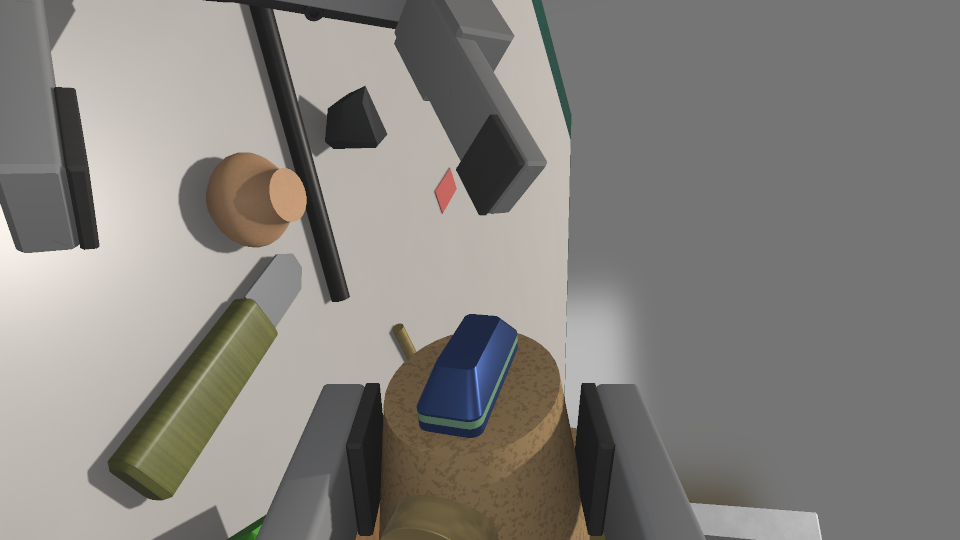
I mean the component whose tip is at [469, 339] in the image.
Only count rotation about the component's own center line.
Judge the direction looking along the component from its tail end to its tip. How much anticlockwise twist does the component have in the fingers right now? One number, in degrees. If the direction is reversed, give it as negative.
16

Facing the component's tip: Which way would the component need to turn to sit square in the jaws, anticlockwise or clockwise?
Anticlockwise

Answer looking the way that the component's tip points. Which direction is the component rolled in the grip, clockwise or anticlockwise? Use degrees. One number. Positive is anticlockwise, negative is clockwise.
16

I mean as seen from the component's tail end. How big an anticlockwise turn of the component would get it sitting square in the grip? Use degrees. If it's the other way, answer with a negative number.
-16
